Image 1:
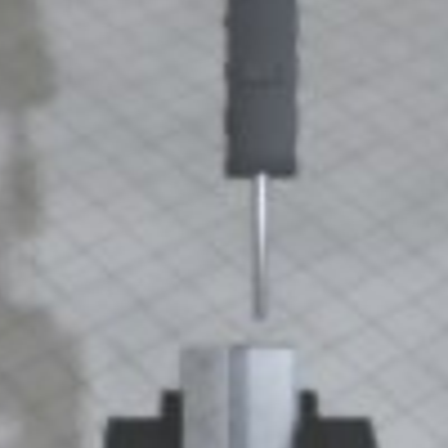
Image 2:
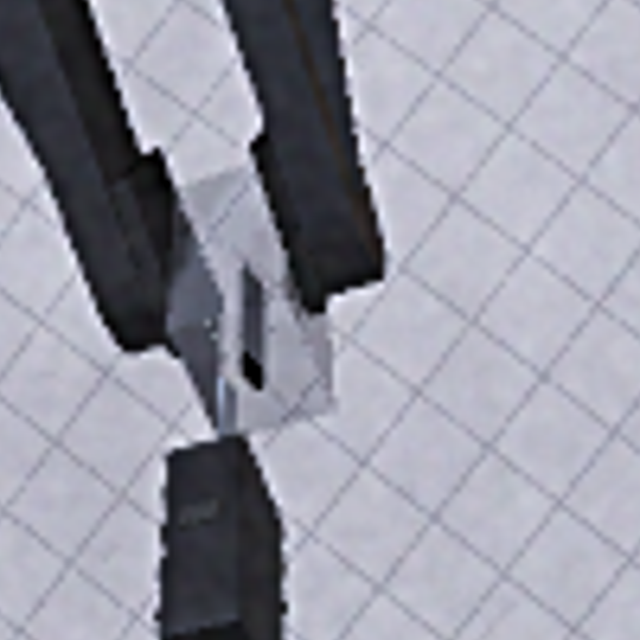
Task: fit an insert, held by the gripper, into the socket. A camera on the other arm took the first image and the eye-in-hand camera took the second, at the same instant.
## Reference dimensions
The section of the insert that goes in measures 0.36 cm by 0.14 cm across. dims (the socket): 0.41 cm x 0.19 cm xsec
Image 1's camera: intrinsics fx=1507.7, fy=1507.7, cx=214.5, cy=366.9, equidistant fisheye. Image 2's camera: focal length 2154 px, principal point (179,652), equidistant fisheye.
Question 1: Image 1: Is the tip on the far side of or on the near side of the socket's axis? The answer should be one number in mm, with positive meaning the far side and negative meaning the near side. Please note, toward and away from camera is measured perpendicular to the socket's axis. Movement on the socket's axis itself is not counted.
-0.5

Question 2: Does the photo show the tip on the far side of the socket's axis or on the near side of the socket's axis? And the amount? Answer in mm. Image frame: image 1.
Near side, 0.5 mm

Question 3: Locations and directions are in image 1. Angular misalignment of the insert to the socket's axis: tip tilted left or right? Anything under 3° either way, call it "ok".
ok

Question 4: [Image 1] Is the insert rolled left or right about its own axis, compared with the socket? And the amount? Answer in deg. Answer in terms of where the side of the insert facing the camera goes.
Unclear from this view: probably between 23° left and 20° right. A closer look or another angle would help.

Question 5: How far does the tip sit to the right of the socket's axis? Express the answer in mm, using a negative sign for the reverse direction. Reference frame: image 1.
2.0

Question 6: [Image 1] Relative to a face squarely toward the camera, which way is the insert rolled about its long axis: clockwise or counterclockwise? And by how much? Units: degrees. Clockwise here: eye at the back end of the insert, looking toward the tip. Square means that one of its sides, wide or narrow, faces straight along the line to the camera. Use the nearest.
Unclear from this view: probably between 32° clockwise and 23° counterclockwise. A closer look or another angle would help.

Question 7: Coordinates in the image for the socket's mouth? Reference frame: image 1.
(238,345)

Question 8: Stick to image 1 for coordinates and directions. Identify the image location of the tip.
(259,318)

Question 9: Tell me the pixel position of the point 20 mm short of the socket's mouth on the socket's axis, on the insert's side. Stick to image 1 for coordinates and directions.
(238,135)

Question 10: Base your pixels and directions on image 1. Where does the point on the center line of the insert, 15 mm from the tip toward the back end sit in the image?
(260,160)

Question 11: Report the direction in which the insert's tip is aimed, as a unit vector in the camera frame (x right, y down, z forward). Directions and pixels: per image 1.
[-0.01, 1.00, 0.06]

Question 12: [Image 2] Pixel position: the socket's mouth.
(252,372)

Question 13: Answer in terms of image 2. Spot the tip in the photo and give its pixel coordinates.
(227,391)

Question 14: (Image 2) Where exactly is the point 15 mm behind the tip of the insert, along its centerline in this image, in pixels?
(225,505)

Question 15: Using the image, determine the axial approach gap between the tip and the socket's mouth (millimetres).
2.5 mm

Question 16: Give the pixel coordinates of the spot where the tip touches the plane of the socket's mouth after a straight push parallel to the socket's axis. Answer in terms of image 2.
(228,374)

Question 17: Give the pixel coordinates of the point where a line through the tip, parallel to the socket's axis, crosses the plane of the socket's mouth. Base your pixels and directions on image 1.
(259,345)
